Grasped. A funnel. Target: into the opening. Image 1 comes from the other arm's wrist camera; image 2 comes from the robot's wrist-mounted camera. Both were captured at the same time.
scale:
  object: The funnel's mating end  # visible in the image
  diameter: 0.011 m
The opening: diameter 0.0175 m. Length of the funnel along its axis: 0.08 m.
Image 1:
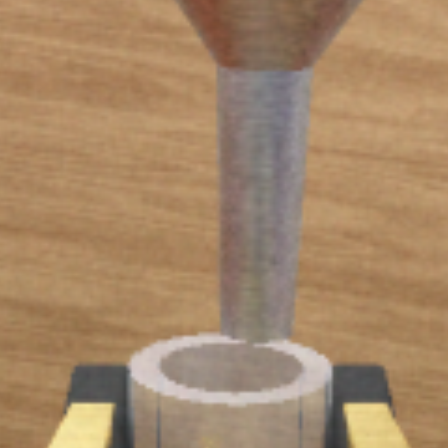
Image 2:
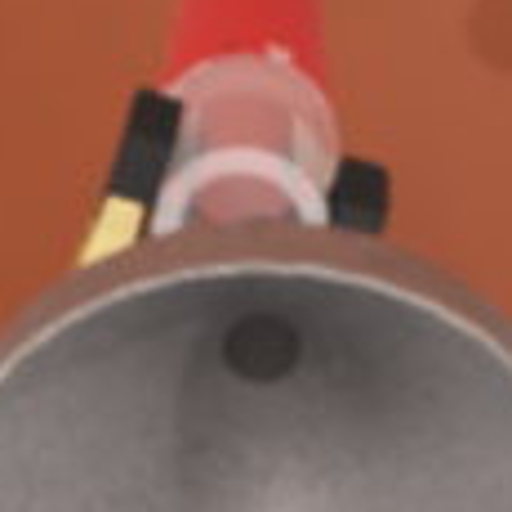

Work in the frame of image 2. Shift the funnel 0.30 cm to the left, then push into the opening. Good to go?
Yes. It's already straight, so go ahead.
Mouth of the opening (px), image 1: [231, 366]
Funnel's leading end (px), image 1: [256, 330]
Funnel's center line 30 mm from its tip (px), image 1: [264, 80]
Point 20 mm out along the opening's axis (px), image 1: [234, 204]
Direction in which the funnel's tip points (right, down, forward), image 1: [-0.02, 0.96, 0.28]
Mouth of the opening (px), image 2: [241, 230]
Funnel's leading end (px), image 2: [262, 244]
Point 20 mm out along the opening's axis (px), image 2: [238, 290]
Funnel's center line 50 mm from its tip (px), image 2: [261, 422]
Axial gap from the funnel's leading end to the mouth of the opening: 0.43 cm
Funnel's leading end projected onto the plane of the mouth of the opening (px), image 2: [262, 232]
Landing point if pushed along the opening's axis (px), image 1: [255, 365]
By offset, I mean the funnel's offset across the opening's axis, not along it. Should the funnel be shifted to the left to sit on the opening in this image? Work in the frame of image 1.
Yes
